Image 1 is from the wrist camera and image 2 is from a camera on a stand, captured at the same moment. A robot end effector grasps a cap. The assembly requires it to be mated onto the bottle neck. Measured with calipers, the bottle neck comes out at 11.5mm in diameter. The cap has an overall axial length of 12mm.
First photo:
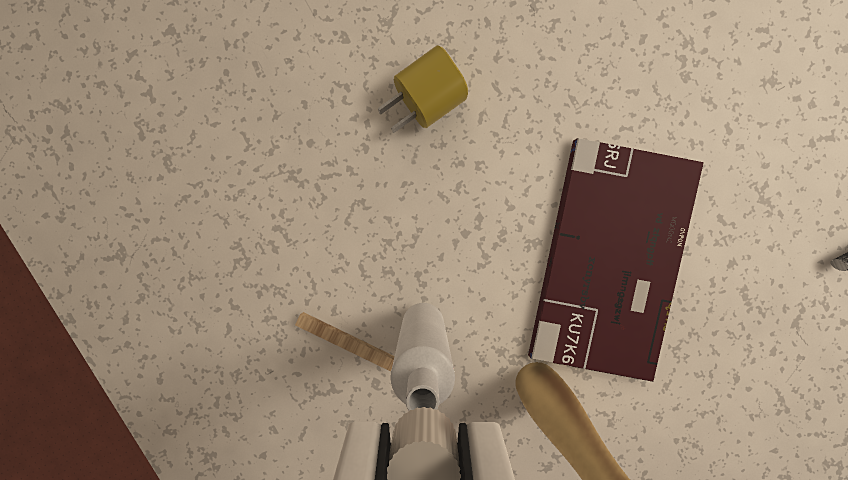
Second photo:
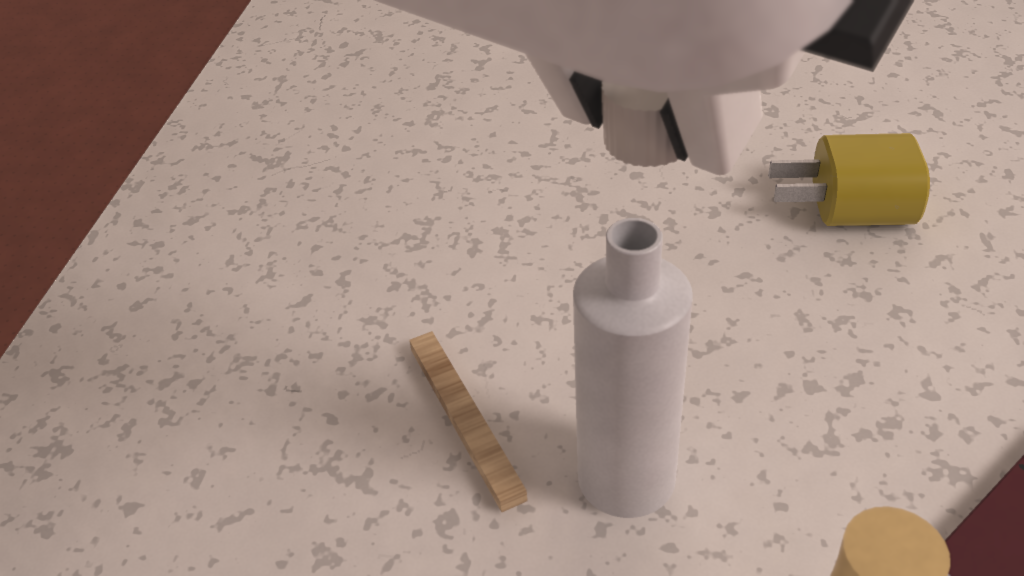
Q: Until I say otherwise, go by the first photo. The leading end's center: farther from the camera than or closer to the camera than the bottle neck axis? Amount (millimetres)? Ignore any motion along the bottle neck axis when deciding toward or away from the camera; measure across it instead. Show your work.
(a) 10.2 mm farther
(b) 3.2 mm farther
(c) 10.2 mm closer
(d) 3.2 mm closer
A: The first photo: leading end at (424, 437), bottle neck at (422, 401)
The second photo: leading end at (649, 138), bottle neck at (634, 235)
Let g be the gap along the axis, d the offset away from the first photo's camera, and s the offset to the right in the first photo
s ≈ 0.6 mm
In the first photo it looks 8.4 mm out along the axis: 0.51 g + 0.86 d = 8.4
In the second photo it looks 18.2 mm out along the axis: 0.76 g - 0.56 d - 0.35 s = 18.2
Solving: g = 21.9 mm, d = -3.2 mm
Final answer: d

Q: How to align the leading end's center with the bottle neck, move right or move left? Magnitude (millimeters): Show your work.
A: Leading end at (424, 437), bottle neck at (422, 401)
Gap along the axis ≈ 22.0 mm
Pushed straight on, it lands at (424, 392)
Its miss has a component of 1.7 px right
Scale that way ≈ 2.93 px/mm
Offset = 1.7 / 2.93 = 0.6 mm
Final answer: left, 0.6 mm

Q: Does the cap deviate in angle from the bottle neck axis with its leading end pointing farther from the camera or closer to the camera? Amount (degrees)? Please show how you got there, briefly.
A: If it were straight, the cap would be seen about 36° from end-on
It's seen about 38° from end-on
Its rear end leans 38 - 36 = 2° farther from the camera, so its leading end points closer to the camera
Final answer: closer, 2°
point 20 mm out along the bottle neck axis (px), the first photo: (422, 443)
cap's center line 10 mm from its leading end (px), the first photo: (423, 468)
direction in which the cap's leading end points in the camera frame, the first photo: [0.02, -0.08, 1.00]
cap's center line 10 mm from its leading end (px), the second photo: (649, 94)
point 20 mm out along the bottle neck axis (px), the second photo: (636, 155)
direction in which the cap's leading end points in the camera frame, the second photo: [0.10, 0.71, 0.70]
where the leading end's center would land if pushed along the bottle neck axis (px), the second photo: (645, 227)

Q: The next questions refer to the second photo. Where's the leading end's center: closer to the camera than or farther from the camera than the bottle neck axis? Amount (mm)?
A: farther, 2.5 mm

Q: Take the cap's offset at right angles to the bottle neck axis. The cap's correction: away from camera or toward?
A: Toward the camera.
